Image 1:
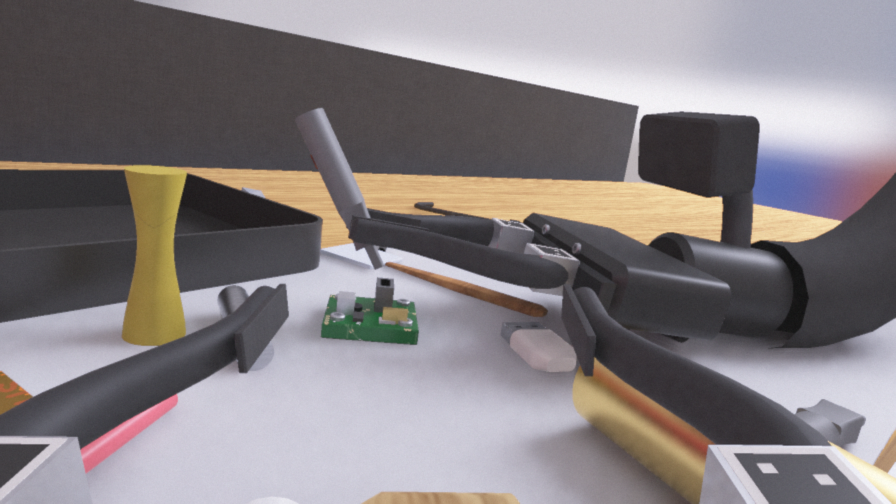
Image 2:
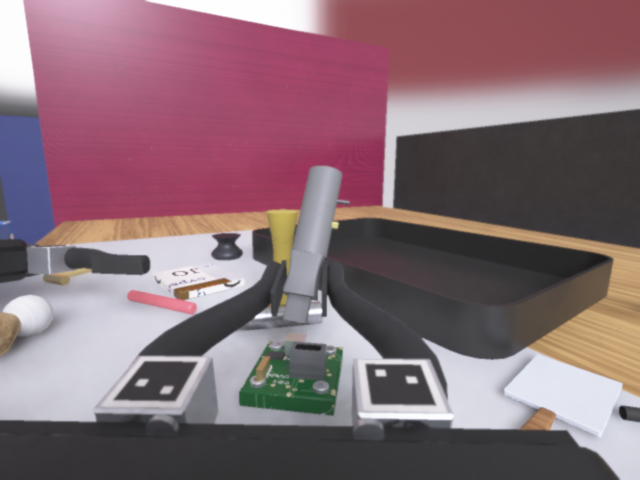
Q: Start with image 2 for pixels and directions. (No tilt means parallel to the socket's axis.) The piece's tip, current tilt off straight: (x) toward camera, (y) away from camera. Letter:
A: x
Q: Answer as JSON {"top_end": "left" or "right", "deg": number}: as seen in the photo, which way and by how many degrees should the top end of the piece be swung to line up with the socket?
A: {"top_end": "left", "deg": 12.0}
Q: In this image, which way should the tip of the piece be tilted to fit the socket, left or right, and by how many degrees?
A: Right, 12.0 degrees
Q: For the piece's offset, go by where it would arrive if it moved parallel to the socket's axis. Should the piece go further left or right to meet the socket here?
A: right
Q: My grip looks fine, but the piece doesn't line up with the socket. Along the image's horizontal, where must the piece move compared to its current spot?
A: To the right of it.
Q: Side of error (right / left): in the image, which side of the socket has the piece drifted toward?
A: Left
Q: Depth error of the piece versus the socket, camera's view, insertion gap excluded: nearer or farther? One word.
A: farther
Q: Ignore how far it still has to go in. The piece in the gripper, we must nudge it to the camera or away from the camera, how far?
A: To the camera, 4.6 mm.
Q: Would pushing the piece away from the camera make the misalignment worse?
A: Yes
